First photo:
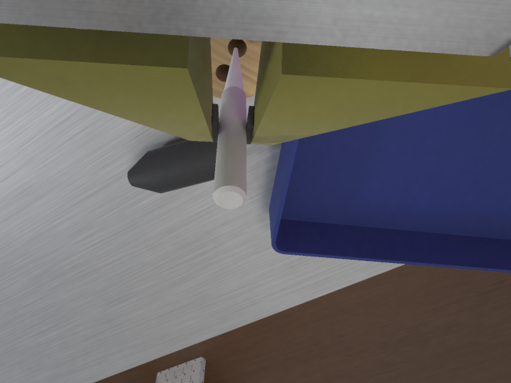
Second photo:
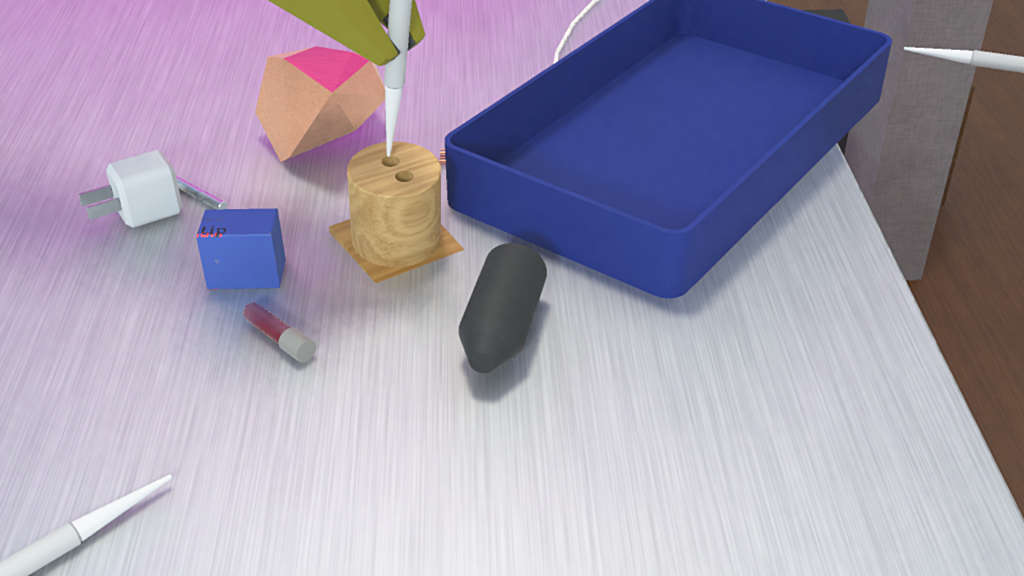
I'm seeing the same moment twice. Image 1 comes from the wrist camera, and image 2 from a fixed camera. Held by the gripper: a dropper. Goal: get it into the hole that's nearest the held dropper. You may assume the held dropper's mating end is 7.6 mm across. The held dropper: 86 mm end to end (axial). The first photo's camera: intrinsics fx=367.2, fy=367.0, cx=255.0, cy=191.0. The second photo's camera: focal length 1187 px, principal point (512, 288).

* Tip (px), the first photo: (235, 49)
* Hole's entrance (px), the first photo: (237, 48)
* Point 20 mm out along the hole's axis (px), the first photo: (234, 66)
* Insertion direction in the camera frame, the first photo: [0.02, -0.65, 0.76]
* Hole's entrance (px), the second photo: (390, 161)
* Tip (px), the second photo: (388, 155)
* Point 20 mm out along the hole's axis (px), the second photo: (389, 123)
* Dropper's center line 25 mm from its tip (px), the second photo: (392, 107)
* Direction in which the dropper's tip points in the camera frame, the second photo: [-0.13, 0.73, 0.67]
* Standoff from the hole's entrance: 3 mm
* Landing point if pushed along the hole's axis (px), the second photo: (388, 161)
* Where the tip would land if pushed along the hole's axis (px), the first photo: (236, 46)
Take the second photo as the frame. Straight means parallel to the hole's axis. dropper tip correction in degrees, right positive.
5
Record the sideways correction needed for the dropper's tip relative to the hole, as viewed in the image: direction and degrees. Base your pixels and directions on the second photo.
Right, 5°
